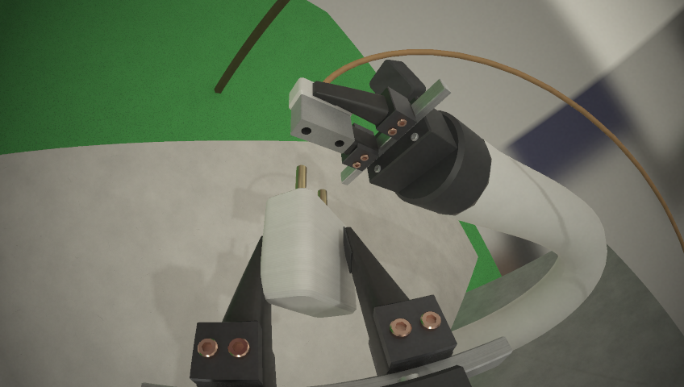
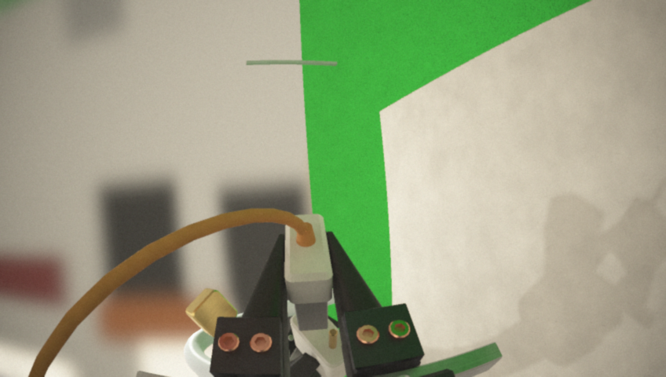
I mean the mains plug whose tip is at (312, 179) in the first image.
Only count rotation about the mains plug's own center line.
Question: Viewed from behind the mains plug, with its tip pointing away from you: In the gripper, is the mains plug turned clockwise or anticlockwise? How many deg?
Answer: Anticlockwise, 27°

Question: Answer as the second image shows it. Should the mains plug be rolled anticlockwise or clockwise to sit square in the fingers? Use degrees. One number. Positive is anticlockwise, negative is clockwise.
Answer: 27

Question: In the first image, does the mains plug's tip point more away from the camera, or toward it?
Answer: Away

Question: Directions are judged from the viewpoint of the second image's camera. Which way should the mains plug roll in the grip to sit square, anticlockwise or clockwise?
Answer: Anticlockwise
